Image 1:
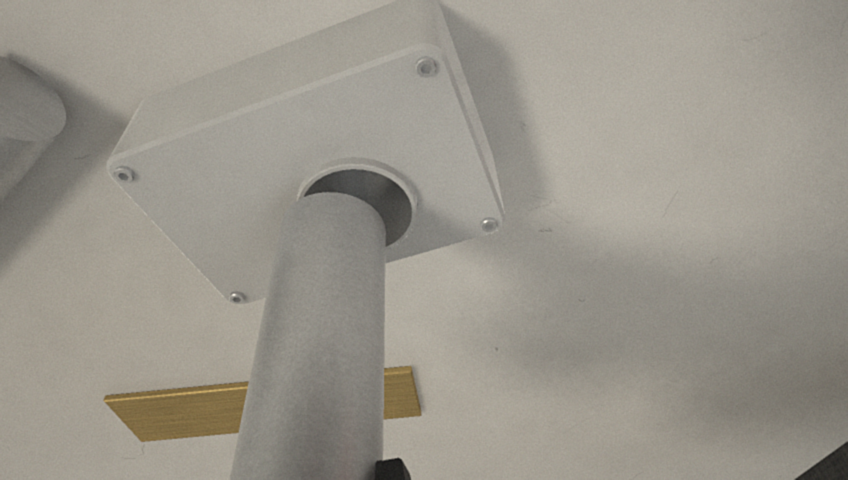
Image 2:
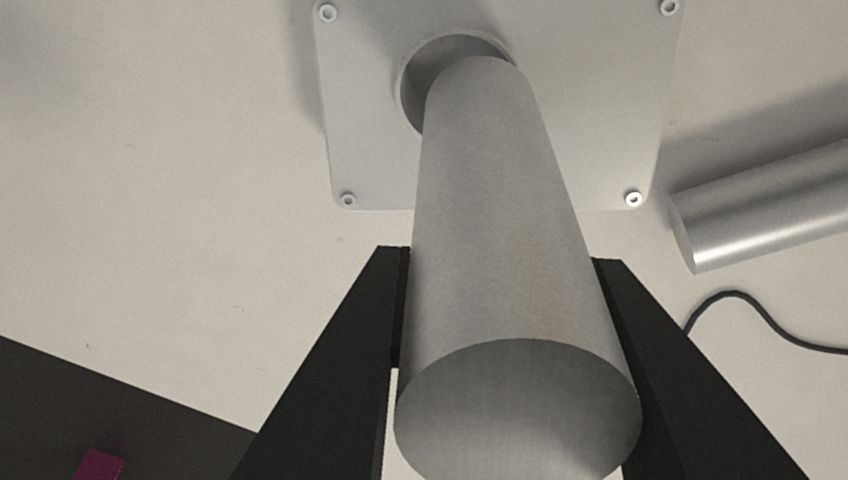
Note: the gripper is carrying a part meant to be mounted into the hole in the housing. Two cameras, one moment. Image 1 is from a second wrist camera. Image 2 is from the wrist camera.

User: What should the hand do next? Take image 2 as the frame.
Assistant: Shift the part 5.7 mm left and 2.6 mm closer to the camera. Then push it straight in.
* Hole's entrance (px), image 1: [357, 213]
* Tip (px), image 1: [333, 232]
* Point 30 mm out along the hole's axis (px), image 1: [352, 291]
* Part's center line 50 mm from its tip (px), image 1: [317, 388]
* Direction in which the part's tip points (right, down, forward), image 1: [-0.04, -0.69, 0.72]
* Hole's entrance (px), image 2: [457, 93]
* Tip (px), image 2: [480, 111]
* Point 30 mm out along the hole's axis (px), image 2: [458, 136]
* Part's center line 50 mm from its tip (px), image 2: [490, 203]
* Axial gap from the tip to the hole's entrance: 8.0 mm
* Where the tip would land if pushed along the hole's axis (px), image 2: [478, 100]
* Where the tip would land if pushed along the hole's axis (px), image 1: [335, 213]
